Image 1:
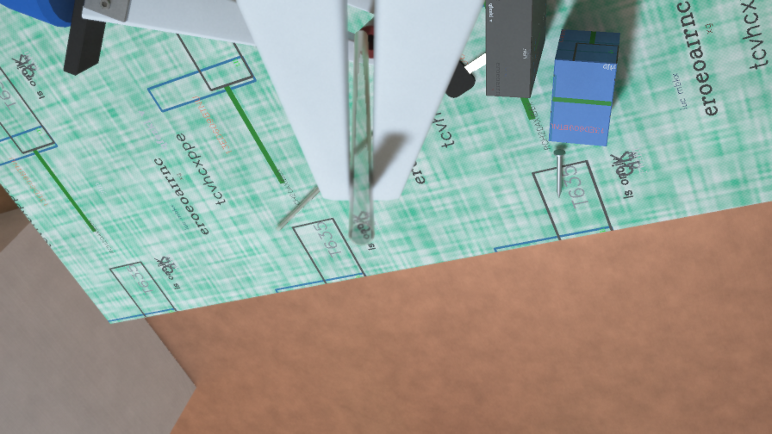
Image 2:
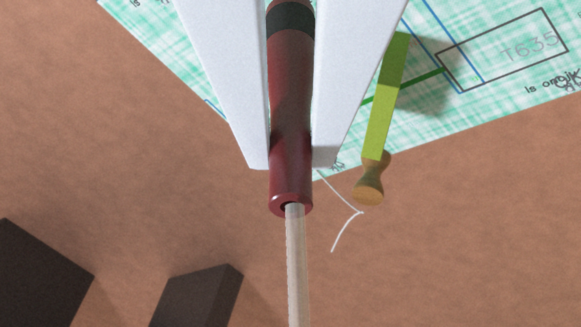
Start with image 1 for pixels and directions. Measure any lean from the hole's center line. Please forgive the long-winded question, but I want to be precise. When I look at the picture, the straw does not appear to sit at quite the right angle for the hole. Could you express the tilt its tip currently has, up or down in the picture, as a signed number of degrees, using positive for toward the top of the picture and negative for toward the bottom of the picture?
+2°
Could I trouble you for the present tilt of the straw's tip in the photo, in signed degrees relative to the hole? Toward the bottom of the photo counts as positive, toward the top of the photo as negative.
-2°
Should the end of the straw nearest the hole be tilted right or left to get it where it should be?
right
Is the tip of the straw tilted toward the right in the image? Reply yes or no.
no
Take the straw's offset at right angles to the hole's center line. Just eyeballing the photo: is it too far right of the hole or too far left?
It's too far left.
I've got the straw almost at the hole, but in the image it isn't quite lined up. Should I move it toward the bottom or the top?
bottom
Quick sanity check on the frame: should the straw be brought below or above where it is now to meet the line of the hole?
Below
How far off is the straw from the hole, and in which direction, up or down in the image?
2.2 mm up
